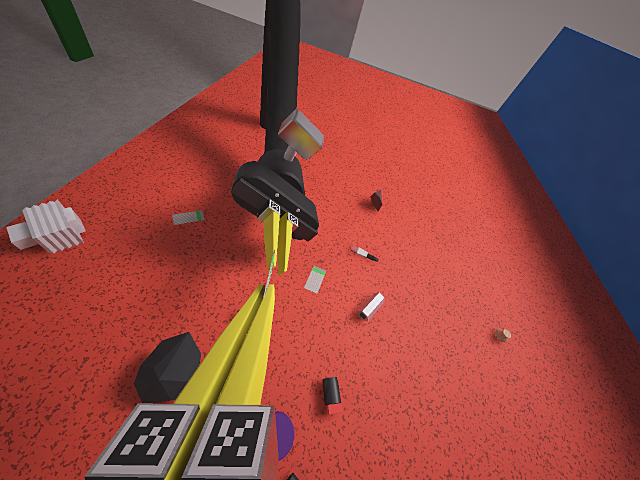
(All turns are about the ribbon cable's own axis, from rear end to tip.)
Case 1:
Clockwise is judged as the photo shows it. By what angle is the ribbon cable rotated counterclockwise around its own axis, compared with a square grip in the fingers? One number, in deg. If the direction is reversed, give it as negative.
-13
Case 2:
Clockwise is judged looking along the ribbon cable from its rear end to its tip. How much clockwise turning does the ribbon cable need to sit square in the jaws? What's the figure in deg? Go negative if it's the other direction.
-13
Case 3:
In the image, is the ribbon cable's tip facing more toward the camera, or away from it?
away
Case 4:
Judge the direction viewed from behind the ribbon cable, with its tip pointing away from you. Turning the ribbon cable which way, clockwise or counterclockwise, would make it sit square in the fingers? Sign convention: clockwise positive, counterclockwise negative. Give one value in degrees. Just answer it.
-13
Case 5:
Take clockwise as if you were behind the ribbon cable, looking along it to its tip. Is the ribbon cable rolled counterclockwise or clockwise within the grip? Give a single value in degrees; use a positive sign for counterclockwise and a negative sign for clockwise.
-13
